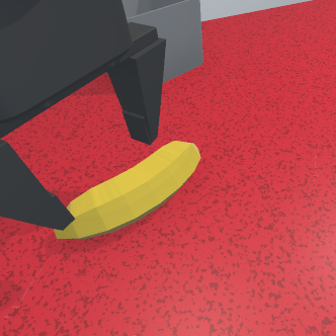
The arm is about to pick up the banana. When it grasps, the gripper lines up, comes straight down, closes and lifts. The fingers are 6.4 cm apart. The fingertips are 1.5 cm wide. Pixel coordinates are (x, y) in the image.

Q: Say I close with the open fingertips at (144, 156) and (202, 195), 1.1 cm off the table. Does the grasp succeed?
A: Yes.
